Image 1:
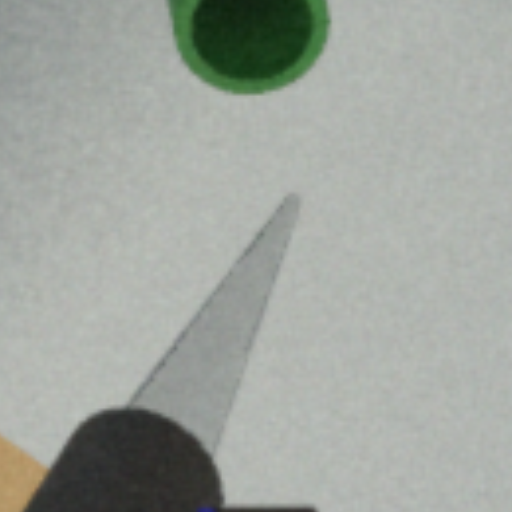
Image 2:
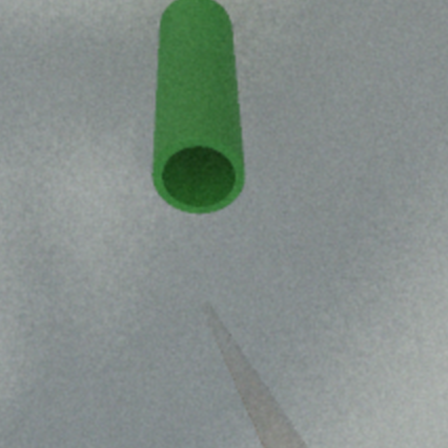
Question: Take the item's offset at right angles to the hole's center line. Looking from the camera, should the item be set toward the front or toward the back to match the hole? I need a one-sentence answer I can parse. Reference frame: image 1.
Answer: It should be set toward the front.

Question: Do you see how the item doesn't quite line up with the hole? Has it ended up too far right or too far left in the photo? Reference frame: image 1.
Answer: It's ended up too far left.

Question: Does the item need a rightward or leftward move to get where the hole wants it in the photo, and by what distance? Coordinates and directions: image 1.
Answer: Rightward, 1.2 mm

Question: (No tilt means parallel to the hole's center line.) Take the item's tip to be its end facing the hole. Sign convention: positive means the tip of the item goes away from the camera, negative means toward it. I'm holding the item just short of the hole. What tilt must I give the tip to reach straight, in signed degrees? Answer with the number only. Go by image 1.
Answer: -11

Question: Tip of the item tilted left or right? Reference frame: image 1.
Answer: Right
